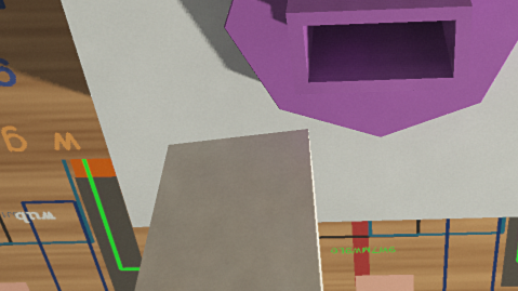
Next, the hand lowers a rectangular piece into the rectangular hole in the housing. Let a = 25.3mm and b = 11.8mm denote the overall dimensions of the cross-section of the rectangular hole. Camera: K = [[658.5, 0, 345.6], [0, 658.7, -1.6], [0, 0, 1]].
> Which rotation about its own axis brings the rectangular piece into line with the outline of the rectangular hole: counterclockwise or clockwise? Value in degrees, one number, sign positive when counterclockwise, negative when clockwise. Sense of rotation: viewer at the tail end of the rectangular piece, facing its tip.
-1
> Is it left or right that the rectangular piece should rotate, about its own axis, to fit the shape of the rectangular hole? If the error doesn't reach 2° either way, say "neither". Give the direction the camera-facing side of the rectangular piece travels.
neither
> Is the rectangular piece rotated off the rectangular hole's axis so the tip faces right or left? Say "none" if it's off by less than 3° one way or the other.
left
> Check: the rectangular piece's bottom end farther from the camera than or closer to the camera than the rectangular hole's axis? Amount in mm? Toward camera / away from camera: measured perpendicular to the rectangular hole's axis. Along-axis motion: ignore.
farther, 24.0 mm
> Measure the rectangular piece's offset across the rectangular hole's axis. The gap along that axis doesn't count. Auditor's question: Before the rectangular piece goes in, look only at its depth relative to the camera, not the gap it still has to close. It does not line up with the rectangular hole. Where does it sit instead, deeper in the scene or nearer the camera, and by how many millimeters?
Deeper in the scene, 24.0 mm
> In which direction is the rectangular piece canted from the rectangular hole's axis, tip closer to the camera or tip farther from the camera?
farther
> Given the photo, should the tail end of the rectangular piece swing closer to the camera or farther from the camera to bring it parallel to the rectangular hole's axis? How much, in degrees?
farther, 7°
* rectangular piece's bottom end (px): (243, 162)
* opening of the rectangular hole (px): (379, 52)
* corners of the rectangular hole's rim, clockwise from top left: (302, 25), (456, 20), (453, 77), (308, 82)
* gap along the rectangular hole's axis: 3.9 mm
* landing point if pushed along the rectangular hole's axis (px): (246, 146)
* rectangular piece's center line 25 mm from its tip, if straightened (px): (218, 284)
